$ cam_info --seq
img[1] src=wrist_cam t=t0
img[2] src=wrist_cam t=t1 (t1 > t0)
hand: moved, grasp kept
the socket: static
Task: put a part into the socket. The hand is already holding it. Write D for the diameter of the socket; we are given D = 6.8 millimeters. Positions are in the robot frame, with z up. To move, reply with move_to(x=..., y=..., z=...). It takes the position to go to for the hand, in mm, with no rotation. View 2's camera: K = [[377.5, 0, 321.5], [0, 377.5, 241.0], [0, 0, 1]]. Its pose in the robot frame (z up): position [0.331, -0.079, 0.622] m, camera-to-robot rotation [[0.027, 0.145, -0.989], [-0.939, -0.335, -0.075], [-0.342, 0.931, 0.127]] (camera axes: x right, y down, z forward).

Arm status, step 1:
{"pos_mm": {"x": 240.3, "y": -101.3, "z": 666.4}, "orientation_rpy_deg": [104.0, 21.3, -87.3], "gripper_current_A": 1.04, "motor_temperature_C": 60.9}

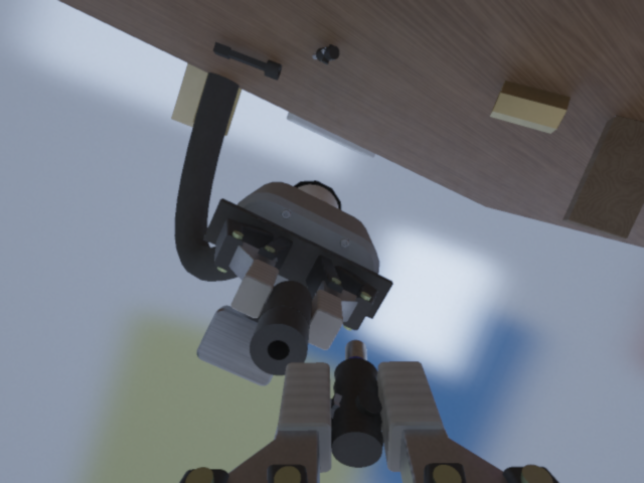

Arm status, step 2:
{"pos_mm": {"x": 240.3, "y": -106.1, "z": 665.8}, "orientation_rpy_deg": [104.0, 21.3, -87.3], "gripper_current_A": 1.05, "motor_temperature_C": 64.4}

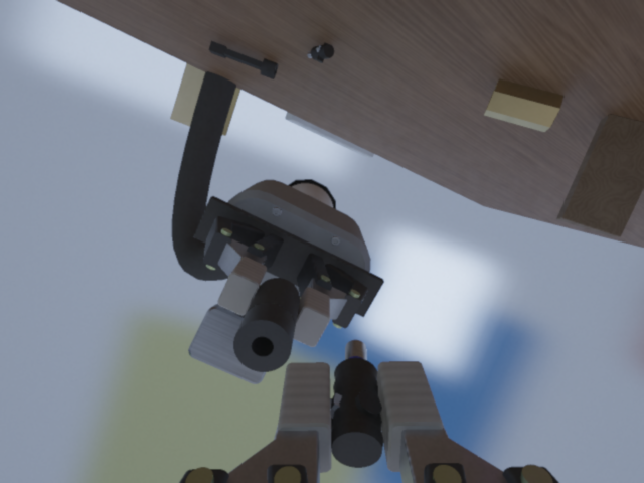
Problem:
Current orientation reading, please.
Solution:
[104.0, 21.3, -87.3]

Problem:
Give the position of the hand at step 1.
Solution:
{"x": 240.3, "y": -101.3, "z": 666.4}
